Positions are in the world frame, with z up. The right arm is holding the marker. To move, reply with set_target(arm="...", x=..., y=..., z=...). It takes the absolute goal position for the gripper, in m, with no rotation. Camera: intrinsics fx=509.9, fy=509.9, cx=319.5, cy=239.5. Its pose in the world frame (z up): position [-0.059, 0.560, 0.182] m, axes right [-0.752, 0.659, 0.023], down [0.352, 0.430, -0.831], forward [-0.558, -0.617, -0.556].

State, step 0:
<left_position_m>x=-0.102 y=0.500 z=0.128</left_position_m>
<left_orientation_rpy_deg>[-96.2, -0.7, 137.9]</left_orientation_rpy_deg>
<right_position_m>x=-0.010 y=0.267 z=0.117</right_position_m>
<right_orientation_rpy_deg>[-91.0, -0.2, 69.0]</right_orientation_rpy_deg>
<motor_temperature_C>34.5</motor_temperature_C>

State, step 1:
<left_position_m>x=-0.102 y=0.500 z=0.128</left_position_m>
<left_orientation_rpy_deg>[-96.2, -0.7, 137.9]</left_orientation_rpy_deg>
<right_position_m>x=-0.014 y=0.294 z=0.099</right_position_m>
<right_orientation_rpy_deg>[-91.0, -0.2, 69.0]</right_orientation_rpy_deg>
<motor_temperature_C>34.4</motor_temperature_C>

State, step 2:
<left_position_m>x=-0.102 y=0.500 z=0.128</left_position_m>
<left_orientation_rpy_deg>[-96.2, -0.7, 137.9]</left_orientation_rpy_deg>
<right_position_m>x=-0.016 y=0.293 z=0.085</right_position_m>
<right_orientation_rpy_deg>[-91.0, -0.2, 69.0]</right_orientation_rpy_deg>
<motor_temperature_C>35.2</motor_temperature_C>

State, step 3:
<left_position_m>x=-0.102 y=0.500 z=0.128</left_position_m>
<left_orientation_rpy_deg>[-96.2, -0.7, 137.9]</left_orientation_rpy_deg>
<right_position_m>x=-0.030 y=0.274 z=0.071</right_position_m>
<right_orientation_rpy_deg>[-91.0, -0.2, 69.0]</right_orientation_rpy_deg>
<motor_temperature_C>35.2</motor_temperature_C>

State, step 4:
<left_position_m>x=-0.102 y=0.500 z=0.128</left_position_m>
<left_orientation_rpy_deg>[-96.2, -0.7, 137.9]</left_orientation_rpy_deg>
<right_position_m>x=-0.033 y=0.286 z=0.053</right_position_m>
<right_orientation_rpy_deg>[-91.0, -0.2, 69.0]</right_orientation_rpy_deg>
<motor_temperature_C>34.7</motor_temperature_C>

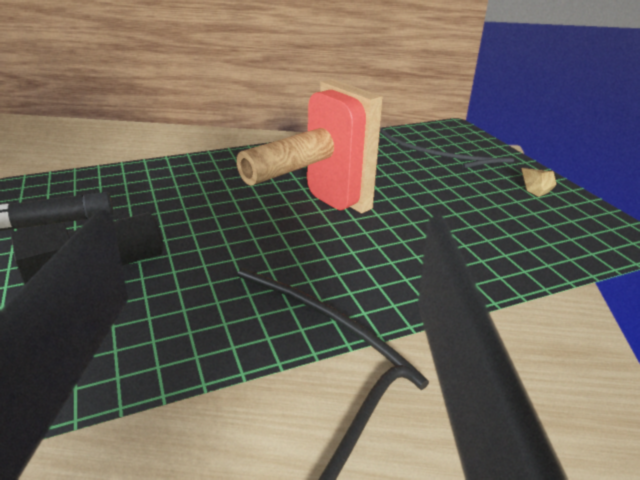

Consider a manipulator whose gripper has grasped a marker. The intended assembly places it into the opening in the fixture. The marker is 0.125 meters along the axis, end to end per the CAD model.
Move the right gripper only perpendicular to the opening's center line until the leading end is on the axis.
set_target(arm="right", x=-0.033, y=0.286, z=0.048)
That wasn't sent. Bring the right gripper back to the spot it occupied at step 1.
set_target(arm="right", x=-0.014, y=0.294, z=0.099)
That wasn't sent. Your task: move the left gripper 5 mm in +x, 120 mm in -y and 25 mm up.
set_target(arm="left", x=-0.097, y=0.380, z=0.153)
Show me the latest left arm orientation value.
[-96.2, -0.7, 137.9]
